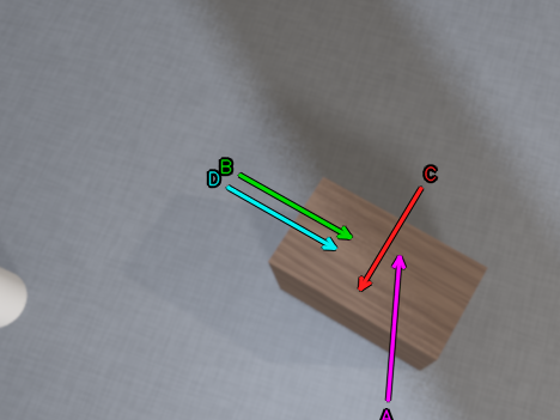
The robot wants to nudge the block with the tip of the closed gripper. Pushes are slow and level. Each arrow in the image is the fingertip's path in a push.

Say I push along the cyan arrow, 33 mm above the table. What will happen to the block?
It slides along with almost no turn.
